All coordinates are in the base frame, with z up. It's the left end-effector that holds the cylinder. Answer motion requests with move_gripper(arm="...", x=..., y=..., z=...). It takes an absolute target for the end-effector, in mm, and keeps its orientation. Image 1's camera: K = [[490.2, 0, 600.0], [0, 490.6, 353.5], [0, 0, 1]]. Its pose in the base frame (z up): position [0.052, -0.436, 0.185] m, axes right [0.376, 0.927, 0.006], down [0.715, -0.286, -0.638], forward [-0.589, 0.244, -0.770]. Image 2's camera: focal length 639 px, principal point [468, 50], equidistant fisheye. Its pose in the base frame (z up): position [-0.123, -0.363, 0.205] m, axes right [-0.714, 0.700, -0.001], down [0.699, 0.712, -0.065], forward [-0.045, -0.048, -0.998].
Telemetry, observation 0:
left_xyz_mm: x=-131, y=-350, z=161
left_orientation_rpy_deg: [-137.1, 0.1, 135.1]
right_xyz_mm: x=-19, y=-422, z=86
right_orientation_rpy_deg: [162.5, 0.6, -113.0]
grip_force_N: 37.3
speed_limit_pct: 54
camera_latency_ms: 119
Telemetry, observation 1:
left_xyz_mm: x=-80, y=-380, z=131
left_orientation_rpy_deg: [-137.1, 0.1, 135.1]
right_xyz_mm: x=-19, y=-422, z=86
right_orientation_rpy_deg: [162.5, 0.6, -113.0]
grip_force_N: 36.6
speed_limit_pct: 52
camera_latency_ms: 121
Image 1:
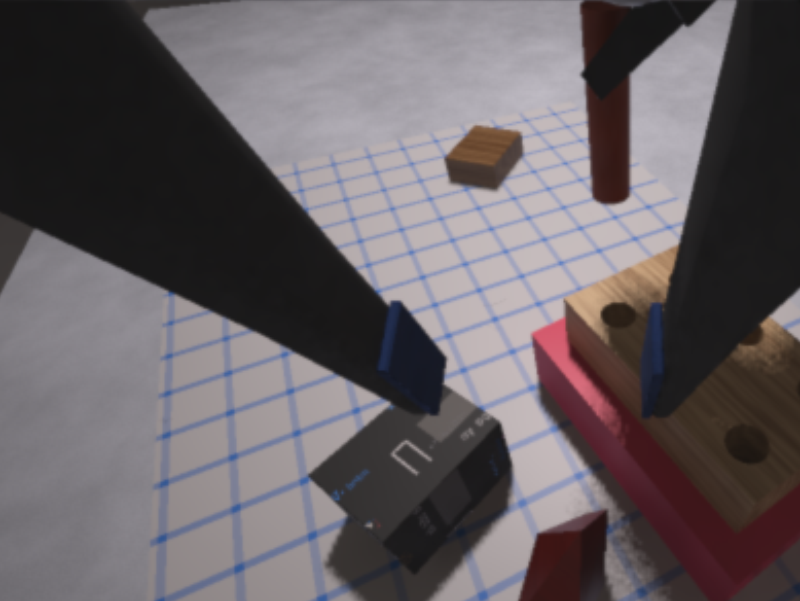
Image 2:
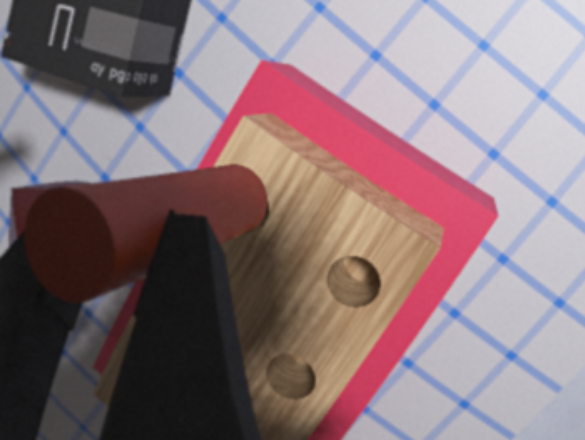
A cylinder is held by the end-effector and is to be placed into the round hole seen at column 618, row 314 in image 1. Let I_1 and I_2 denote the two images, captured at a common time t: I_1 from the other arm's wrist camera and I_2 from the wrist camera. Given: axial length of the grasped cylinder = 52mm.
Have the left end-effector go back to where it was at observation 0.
move_gripper(arm="left", x=-131, y=-350, z=161)
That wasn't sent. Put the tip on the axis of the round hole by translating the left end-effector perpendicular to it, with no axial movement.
move_gripper(arm="left", x=-64, y=-383, z=131)
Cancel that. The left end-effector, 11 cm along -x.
move_gripper(arm="left", x=-190, y=-380, z=131)
